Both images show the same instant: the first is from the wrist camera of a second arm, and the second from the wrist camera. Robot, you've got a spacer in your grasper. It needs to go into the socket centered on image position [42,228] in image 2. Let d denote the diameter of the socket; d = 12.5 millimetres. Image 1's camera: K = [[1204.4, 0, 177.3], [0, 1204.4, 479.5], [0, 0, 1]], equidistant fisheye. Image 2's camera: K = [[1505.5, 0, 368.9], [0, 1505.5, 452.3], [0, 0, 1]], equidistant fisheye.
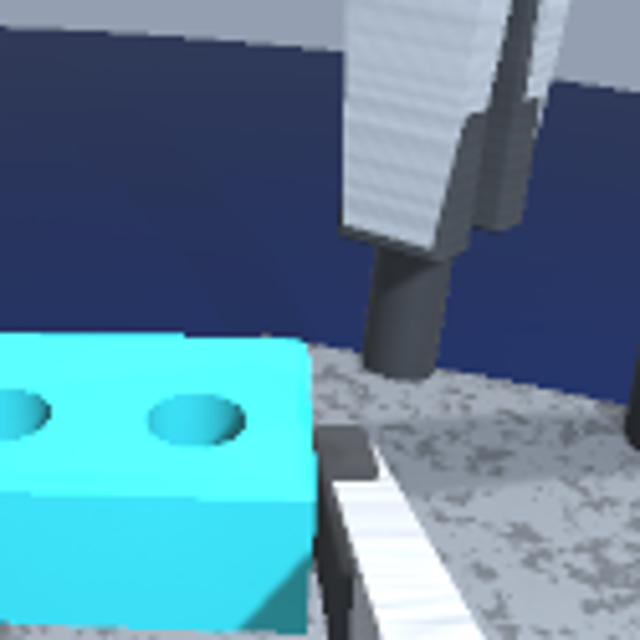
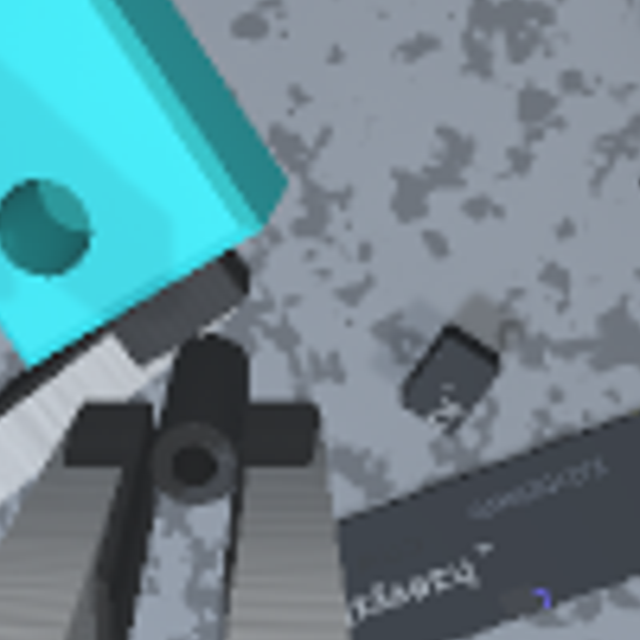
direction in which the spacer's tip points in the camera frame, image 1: [-0.06, 0.87, 0.49]
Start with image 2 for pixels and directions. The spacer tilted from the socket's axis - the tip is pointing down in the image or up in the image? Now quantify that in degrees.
down, 0.1 deg
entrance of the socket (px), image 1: (196, 419)
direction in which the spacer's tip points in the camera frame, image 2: [-0.03, -0.44, 0.90]
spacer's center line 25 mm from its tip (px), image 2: (194, 461)
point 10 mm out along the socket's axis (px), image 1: (196, 347)
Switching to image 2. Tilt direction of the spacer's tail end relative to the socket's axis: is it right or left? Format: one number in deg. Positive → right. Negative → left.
7.5
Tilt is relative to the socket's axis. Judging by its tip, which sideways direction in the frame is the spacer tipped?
Left
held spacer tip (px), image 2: (211, 370)
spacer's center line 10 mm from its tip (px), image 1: (408, 292)
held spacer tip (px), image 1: (397, 365)
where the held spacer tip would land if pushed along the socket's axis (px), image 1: (395, 386)
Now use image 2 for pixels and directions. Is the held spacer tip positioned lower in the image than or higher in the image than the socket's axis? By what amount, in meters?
lower, 0.0166 m
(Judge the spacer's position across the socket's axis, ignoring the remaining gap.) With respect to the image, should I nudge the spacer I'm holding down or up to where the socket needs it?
up
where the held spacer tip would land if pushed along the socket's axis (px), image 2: (216, 360)
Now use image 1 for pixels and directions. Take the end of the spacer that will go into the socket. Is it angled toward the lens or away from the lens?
Toward the lens
